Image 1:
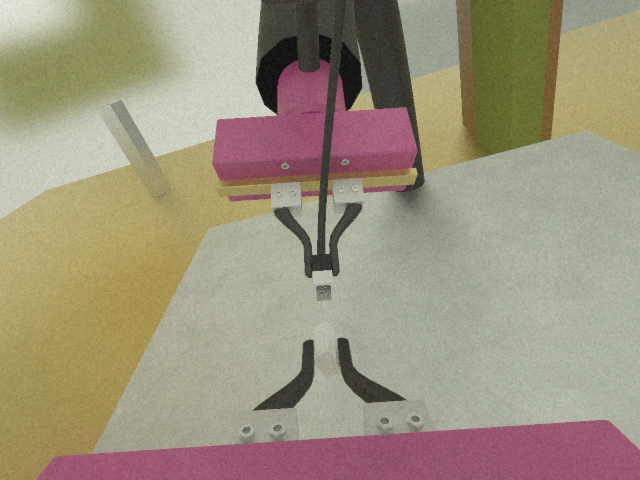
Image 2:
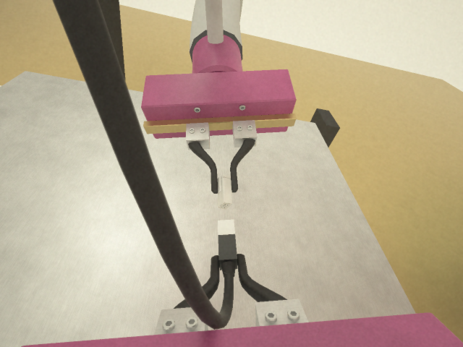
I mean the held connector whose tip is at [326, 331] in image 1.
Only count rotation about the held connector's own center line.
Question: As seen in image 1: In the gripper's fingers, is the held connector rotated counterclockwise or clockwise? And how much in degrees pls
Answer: Counterclockwise, 30.8°

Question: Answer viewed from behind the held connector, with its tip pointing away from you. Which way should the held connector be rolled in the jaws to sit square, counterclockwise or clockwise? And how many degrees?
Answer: Clockwise, 30.8°
